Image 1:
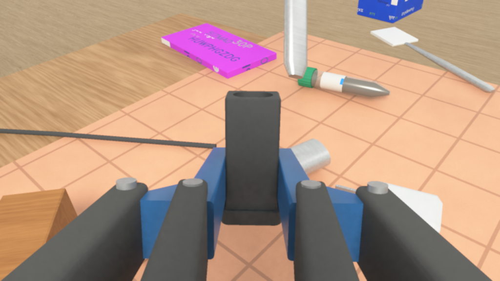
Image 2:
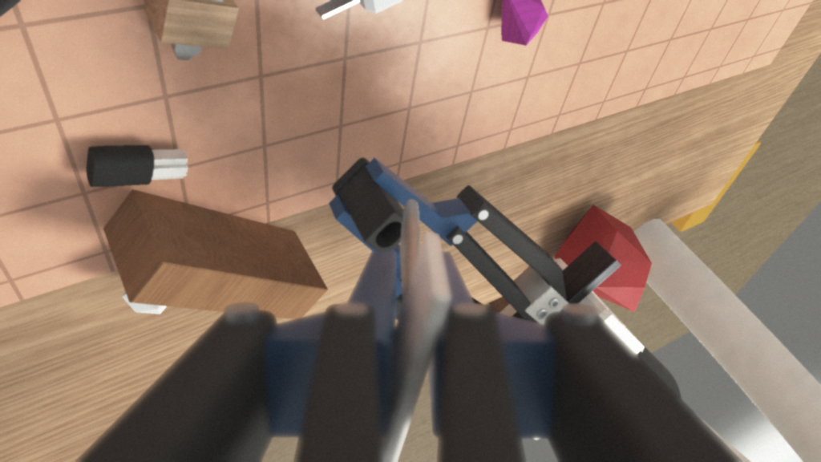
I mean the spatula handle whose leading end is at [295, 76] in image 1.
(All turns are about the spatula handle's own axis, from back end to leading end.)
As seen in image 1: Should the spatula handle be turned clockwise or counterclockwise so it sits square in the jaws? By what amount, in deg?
Clockwise, 16.6°
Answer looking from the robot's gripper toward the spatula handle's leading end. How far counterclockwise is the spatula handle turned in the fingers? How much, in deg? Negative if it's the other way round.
-16.6
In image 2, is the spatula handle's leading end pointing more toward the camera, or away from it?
Away
